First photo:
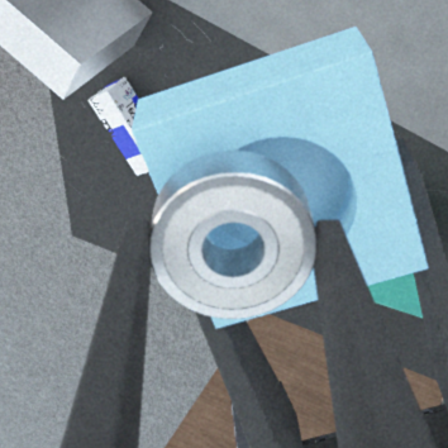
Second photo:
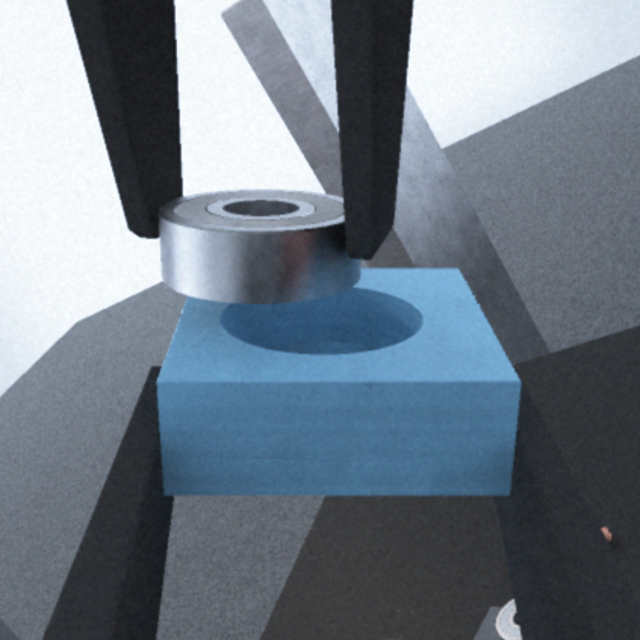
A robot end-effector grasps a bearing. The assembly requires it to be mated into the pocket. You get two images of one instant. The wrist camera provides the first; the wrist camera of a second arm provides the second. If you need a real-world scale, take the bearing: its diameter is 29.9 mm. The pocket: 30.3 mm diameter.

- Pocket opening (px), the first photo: (279, 208)
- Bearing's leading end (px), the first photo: (231, 223)
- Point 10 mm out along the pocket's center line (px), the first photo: (284, 234)
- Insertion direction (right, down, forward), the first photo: [-0.01, -0.46, 0.89]
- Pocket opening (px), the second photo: (321, 316)
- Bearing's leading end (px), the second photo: (261, 273)
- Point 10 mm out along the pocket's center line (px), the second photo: (322, 251)
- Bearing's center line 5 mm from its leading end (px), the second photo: (261, 241)
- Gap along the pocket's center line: 0.6 cm
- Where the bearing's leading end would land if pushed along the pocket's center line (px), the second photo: (262, 309)
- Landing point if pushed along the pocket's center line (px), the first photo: (230, 208)
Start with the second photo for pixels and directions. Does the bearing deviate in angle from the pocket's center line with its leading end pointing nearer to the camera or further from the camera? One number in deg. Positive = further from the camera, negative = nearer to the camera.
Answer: -1
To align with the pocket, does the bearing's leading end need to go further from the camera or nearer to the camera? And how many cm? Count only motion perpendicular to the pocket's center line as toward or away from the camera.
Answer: 0.3 cm nearer
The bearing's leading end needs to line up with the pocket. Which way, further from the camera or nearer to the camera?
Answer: Nearer
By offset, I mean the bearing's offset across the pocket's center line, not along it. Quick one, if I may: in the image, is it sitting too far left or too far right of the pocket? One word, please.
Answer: left
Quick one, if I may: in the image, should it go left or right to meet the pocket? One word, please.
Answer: right
